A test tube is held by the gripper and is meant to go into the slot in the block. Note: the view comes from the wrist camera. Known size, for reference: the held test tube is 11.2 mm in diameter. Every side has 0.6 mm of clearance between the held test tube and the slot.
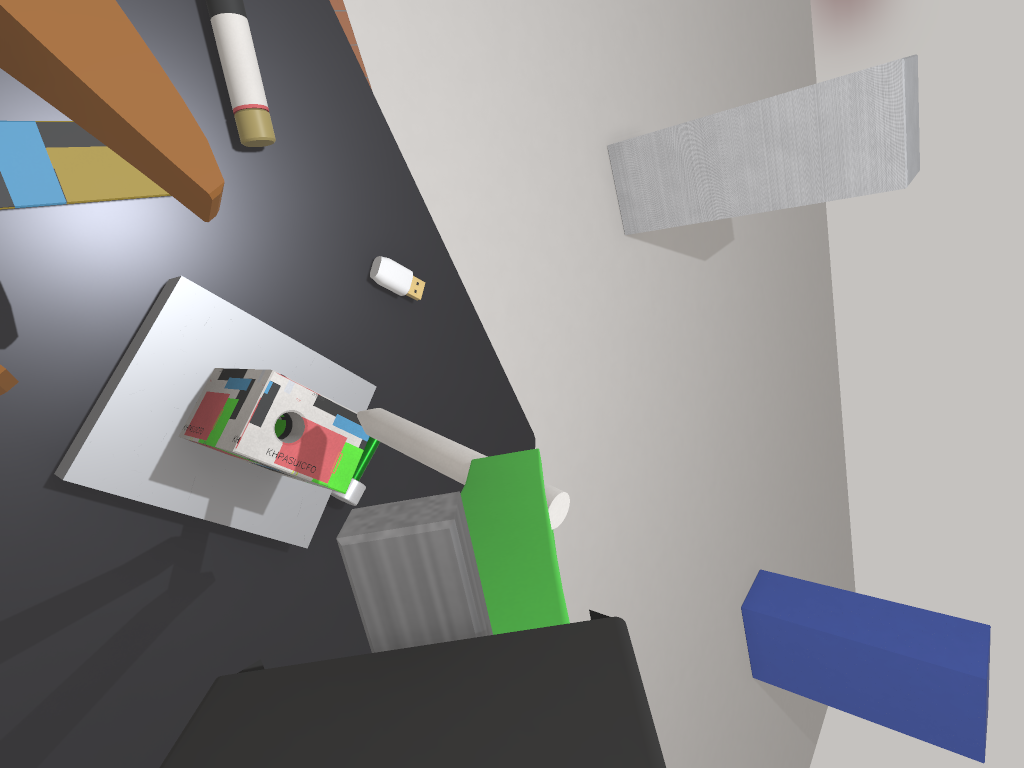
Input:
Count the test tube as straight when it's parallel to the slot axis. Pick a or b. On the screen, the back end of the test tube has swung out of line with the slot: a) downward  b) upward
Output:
a
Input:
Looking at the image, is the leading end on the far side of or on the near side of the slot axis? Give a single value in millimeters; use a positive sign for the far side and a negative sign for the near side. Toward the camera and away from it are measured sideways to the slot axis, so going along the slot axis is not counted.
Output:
14.0
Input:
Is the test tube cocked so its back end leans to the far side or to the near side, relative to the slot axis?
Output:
Far side
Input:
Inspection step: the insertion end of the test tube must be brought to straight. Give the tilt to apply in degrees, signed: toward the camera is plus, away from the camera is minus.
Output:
-6°
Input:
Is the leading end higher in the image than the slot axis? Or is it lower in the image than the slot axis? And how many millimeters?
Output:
Higher, 8.9 mm
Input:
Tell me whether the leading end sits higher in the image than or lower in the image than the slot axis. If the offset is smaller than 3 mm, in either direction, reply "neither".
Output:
Higher
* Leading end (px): (359, 414)
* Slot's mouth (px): (291, 427)
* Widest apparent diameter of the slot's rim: 32 px
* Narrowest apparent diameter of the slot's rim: 29 px
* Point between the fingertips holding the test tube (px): (511, 488)
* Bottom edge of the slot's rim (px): (288, 443)
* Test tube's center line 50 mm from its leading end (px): (448, 457)
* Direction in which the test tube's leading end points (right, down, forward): [-0.76, -0.25, 0.60]
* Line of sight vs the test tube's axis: 40°
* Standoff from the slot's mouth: 24.5 mm
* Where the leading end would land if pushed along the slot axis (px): (326, 410)
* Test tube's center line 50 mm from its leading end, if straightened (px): (445, 424)
